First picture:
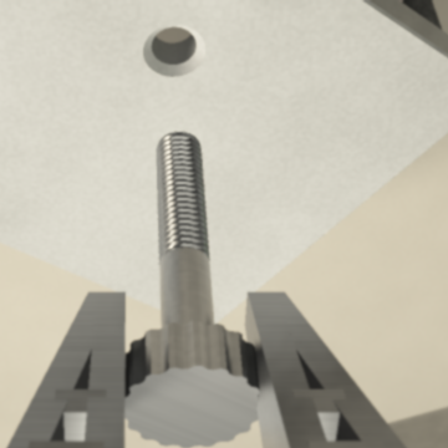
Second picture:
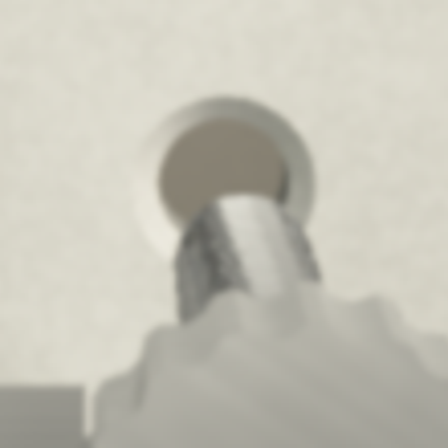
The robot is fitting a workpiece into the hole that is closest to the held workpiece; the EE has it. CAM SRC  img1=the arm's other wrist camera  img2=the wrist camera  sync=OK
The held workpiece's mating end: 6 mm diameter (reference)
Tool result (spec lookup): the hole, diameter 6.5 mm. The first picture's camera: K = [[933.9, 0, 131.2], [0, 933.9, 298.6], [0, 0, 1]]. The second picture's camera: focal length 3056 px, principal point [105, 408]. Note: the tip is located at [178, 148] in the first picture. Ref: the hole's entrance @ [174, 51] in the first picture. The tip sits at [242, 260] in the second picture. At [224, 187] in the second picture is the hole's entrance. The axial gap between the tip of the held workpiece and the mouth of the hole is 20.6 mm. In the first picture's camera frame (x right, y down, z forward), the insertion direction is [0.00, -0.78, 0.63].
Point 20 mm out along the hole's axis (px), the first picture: [178, 145]
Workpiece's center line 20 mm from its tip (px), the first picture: [184, 259]
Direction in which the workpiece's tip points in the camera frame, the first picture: [0.00, -0.75, 0.66]
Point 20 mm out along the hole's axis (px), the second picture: [242, 257]
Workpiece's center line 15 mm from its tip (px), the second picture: [260, 347]
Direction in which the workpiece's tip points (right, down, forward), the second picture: [0.00, -0.26, 0.96]
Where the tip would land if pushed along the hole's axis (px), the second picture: [224, 189]
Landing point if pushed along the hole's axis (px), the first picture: [174, 51]

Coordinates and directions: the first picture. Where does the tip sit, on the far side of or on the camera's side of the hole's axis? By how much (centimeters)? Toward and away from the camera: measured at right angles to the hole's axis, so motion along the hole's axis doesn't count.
0.01 cm to the camera's side

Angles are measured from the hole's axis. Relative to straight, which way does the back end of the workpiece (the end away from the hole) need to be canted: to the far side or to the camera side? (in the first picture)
Far side

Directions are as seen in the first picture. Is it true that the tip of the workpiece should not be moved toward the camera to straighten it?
No
